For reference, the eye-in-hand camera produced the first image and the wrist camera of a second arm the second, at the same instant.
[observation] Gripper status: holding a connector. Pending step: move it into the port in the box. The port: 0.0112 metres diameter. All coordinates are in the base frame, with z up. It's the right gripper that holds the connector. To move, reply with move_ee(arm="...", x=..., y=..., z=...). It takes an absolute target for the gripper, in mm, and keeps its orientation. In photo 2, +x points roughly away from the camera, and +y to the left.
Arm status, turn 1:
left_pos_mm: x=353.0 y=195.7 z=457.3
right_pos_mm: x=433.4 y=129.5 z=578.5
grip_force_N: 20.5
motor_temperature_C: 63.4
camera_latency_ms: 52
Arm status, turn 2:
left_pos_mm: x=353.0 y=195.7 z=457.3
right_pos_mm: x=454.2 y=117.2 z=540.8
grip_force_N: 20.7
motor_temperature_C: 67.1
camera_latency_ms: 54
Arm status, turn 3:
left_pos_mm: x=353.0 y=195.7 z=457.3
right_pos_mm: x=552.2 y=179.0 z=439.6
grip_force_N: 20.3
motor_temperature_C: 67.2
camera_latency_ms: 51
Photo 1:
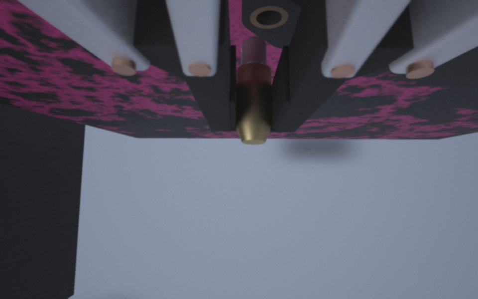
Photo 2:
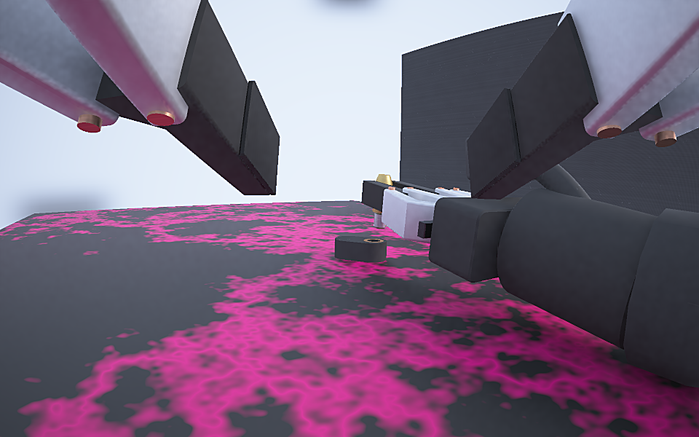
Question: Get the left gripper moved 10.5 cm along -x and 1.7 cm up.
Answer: move_ee(arm="left", x=248.0, y=195.7, z=474.3)
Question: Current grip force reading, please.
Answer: 20.3 N
